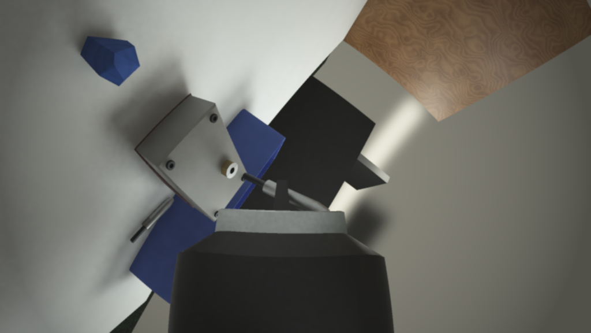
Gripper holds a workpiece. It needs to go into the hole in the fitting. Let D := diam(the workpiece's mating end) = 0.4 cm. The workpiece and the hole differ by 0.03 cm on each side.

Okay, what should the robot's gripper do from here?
Tilt the workpiece's rear end 6 degrees away from the camera, pivoting on its tip. Move the workpiece 1 mm down in the image and 2 mm toward the camera. Then push it straight in.
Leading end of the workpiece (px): (244, 175)
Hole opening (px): (232, 170)
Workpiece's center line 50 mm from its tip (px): (317, 209)
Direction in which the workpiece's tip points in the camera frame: [-0.84, -0.33, 0.42]
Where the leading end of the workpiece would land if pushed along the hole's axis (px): (234, 169)
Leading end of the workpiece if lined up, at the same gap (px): (242, 175)
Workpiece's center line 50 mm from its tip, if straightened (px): (317, 212)
